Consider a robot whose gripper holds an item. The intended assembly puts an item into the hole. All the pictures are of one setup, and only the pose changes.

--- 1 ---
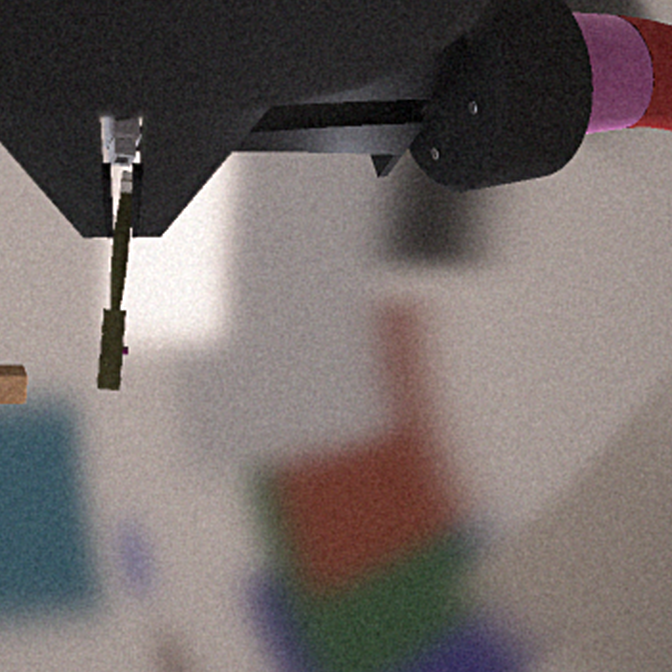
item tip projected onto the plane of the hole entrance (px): x=127, y=157

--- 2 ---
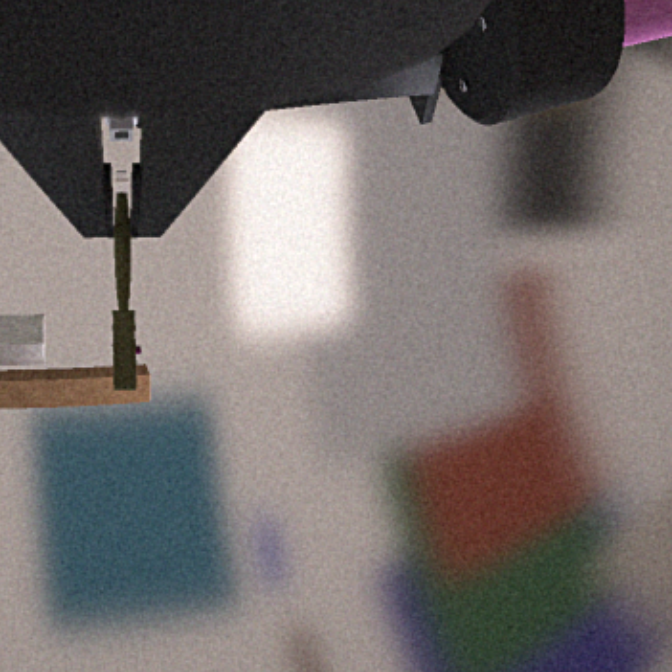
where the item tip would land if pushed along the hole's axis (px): x=121, y=135

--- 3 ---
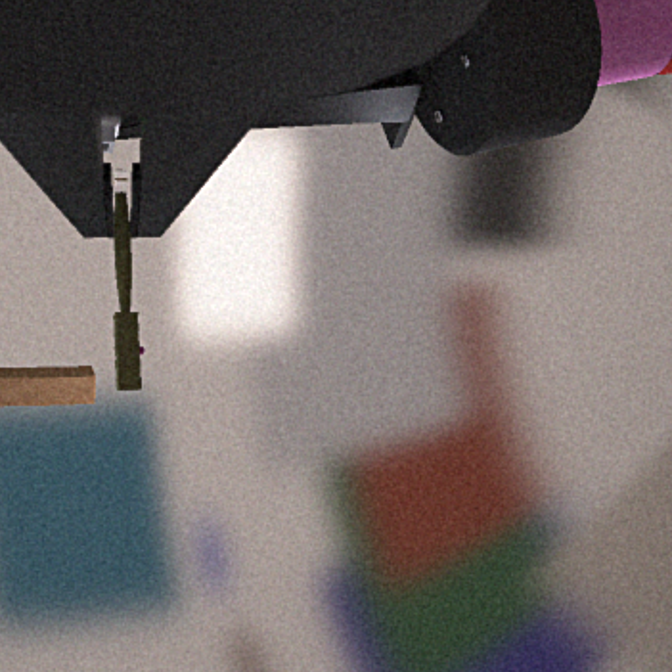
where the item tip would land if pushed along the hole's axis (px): x=119, y=143
